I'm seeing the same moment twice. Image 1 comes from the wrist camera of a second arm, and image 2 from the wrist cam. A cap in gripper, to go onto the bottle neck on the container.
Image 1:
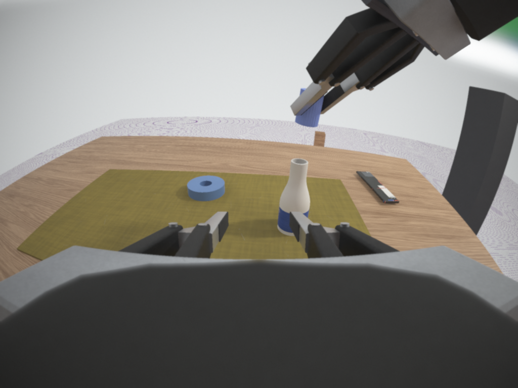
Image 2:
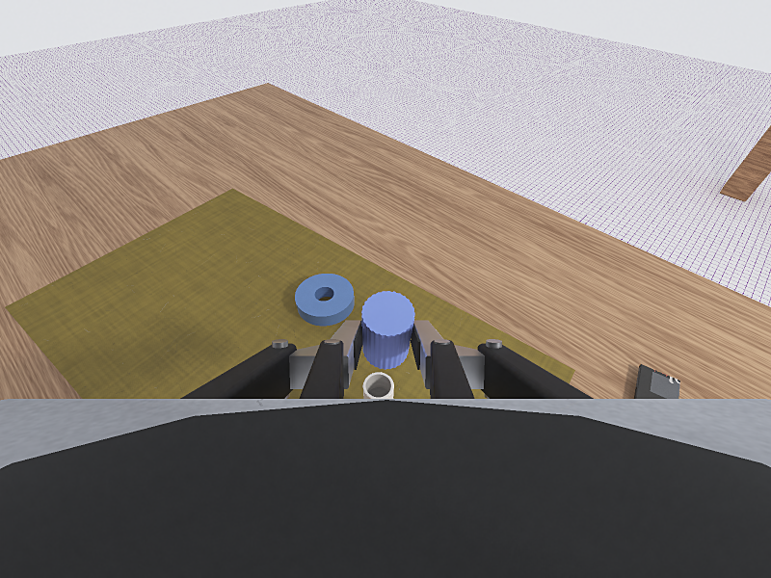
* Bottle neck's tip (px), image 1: (299,161)
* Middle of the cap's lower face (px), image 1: (306,123)
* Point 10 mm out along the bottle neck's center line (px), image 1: (300,150)
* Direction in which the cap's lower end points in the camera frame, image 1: [-0.12, 0.82, 0.56]
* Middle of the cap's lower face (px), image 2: (385,348)
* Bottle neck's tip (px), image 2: (378,385)
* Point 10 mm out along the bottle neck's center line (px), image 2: (378,375)
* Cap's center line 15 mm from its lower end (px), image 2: (386,331)
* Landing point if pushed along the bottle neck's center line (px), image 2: (384,386)
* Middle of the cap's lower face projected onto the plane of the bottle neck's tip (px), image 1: (302,160)
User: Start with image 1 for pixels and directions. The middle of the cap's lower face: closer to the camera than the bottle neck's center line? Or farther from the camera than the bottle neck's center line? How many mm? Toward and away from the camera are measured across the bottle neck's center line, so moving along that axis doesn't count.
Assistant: 1.8 mm farther
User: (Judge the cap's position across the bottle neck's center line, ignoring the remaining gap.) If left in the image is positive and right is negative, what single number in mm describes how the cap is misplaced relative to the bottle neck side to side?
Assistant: -2.7 mm
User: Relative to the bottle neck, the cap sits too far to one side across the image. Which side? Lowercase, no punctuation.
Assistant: right
